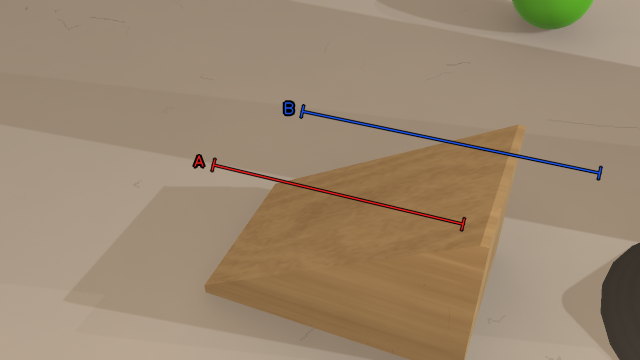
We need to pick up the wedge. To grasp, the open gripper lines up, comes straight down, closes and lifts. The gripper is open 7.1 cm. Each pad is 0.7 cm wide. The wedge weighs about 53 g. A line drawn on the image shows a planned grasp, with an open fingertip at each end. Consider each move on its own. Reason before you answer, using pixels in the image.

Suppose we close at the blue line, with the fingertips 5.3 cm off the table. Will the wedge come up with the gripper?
Open fingertips: (302, 111) and (599, 173)
Way in: clear.
Between the pads: nothing. They close 0.7 cm short of it.
Answer: No.

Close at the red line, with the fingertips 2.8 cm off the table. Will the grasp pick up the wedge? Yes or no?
Open fingertips: (213, 164) and (462, 224)
Way in: a finger hits the wedge at (491, 187).
Answer: No
